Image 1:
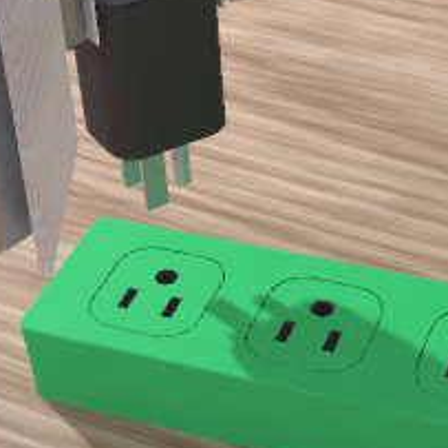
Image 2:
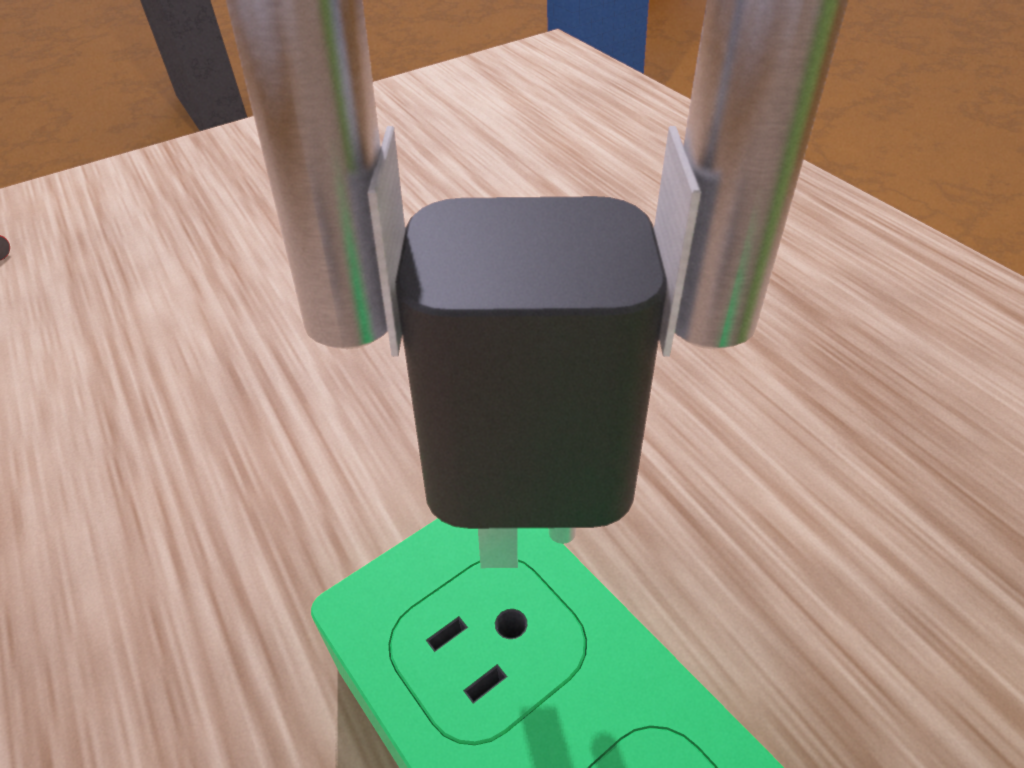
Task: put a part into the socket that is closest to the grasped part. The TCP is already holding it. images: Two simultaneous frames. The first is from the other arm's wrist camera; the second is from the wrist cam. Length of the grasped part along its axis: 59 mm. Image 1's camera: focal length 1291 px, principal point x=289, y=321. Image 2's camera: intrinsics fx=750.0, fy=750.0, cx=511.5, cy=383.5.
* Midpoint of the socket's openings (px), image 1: x=157, y=290
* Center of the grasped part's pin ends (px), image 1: x=163, y=189
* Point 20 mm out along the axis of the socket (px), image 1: x=148, y=231
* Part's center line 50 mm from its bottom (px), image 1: x=143, y=11
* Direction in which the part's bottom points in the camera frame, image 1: [0.04, 0.78, 0.63]
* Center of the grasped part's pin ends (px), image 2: x=528, y=534
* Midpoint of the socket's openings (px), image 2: x=487, y=641
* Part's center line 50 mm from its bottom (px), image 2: x=529, y=307
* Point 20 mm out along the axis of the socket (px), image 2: x=478, y=589
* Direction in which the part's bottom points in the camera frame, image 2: [0.01, 0.73, 0.68]
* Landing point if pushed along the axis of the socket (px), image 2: x=533, y=604
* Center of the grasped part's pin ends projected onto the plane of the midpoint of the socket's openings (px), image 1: x=174, y=263
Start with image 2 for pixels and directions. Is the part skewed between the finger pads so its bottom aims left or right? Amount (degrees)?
Right, 1 degree
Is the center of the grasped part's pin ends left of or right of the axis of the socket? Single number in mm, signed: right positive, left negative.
+10
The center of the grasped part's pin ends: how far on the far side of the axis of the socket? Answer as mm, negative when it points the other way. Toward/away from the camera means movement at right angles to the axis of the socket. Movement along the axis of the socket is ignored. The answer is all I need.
+7
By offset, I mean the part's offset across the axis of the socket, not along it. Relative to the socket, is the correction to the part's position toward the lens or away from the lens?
Toward the lens
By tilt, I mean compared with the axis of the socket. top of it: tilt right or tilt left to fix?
left
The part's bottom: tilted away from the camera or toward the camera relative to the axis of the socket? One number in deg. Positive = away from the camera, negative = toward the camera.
-2
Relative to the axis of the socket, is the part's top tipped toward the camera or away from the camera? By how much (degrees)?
Away, 2 degrees
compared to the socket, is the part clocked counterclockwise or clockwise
clockwise
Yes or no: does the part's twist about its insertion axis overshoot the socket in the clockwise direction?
Yes
